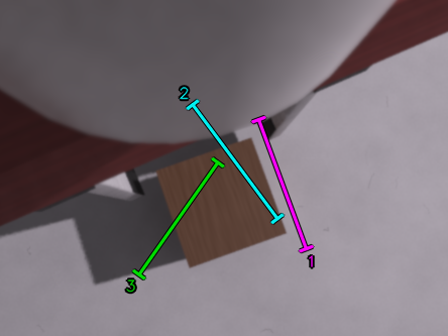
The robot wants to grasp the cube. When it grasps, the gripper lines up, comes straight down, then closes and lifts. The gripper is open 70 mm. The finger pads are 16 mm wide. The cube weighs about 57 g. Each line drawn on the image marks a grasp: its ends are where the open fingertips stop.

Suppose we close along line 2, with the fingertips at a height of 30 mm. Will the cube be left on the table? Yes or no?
Yes
